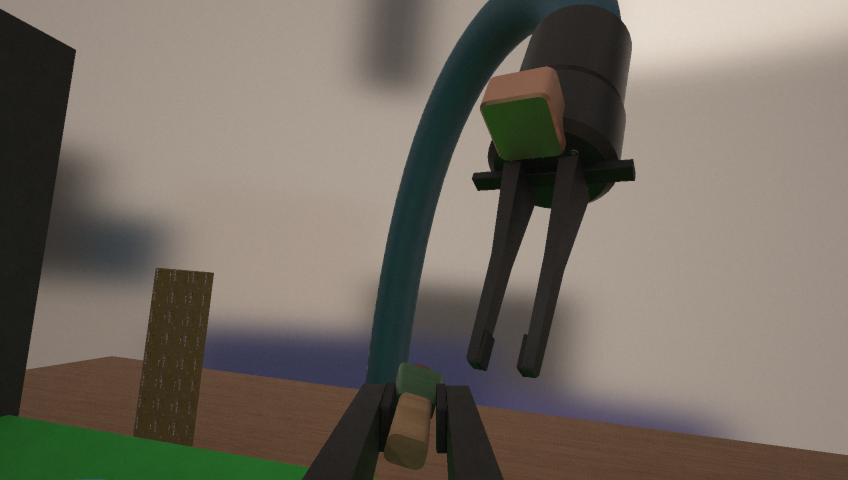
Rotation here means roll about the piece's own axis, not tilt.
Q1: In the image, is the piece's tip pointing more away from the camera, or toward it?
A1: away
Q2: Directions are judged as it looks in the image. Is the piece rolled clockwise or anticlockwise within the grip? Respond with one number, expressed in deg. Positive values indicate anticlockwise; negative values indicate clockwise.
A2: -15.0
